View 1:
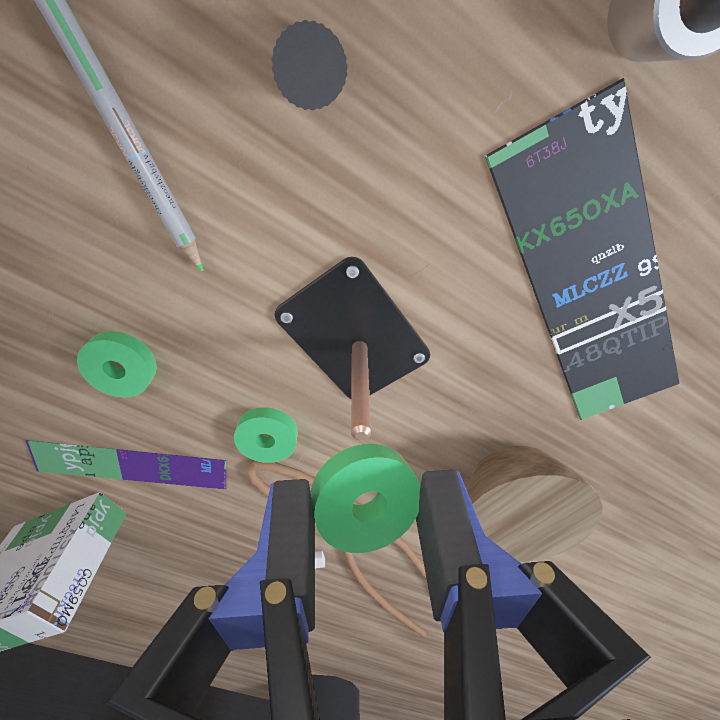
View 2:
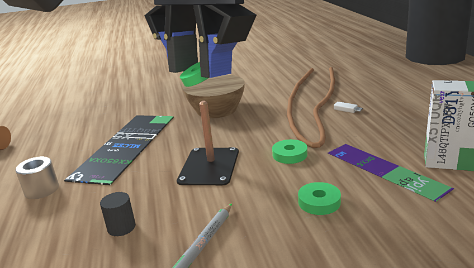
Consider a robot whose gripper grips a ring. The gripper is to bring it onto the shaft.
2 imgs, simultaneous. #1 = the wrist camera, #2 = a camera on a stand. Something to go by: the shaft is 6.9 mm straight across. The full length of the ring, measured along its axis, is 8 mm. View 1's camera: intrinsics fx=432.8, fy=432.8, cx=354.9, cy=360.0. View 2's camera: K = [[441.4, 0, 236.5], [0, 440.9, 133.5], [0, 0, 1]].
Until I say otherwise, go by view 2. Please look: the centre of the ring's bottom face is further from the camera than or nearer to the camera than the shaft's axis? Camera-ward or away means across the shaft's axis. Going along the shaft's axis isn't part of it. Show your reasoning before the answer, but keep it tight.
View 2: leading end at (201, 76), shaft at (203, 101)
View 1: leading end at (362, 490), shaft at (361, 436)
Let g be the gap along the axis, d the offset away from view 2's camera, and s the offset to the right in view 2
s ≈ 1.1 mm
In view 2 it looks 20.4 mm out along the axis: 0.93 g + 0.37 d = 20.4
In view 1 it looks 0.0 mm across the axis (right is positive): 0.77 d - 0.64 s = 0.0
Solving: g = 21.6 mm, d = 0.9 mm
So: Further

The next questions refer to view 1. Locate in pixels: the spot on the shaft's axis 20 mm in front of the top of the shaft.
(362, 482)

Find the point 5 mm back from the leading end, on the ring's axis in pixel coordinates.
(366, 500)

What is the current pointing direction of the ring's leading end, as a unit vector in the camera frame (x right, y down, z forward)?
[-0.25, -0.31, 0.92]

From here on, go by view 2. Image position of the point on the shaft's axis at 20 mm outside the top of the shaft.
(200, 79)

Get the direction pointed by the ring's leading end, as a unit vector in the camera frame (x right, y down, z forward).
[0.44, 0.80, 0.40]

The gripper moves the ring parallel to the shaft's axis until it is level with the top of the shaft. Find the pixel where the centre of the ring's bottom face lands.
(204, 101)

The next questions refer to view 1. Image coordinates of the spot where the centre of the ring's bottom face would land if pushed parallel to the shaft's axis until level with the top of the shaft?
(361, 439)
